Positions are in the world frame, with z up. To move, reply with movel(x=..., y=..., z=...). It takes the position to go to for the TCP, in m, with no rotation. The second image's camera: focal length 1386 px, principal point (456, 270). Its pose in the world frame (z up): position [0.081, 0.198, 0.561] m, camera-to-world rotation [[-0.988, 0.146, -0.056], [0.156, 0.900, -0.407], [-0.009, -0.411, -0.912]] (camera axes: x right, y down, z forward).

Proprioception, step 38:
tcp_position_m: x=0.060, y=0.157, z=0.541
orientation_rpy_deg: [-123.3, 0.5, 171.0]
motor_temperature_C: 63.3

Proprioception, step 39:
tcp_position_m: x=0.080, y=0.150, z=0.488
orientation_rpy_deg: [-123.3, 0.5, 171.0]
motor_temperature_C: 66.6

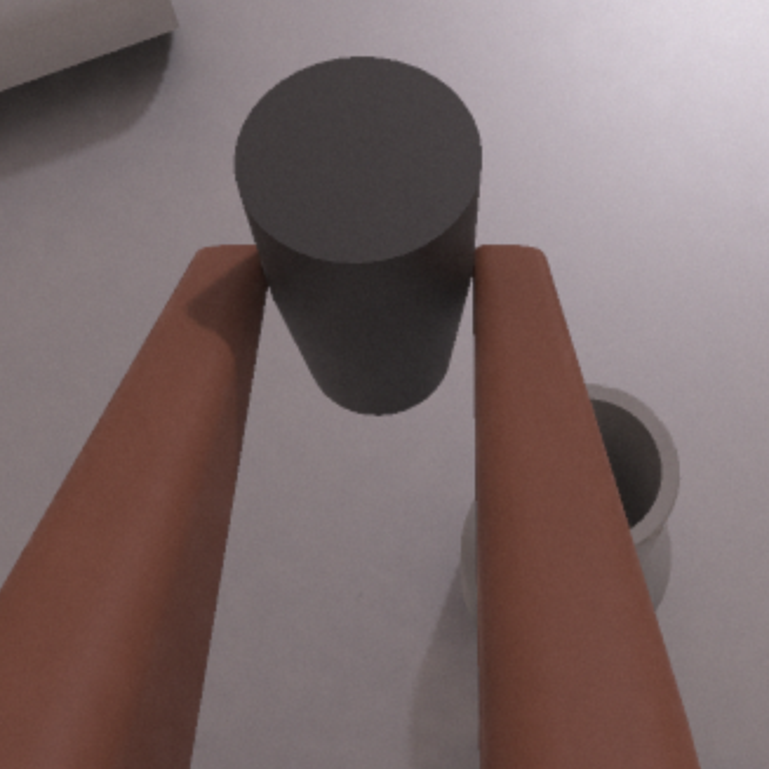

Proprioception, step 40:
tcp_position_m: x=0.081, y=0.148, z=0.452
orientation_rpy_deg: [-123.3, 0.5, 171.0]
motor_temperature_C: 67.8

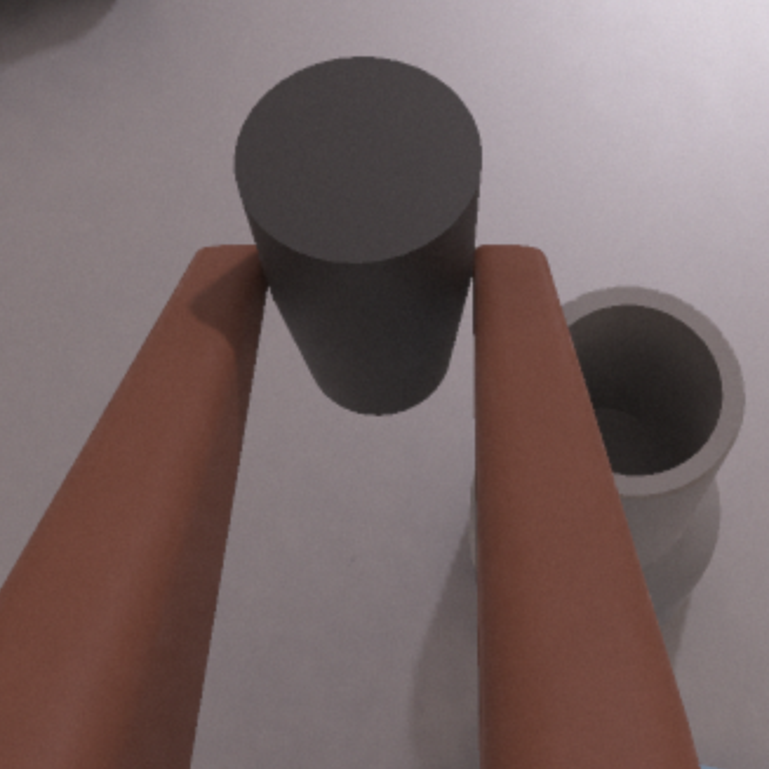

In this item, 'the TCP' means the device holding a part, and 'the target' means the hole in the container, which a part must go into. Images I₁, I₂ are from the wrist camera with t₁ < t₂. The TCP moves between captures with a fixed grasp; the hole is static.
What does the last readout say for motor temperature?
67.8 C

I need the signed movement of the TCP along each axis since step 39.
x=0.001, y=-0.002, z=-0.036
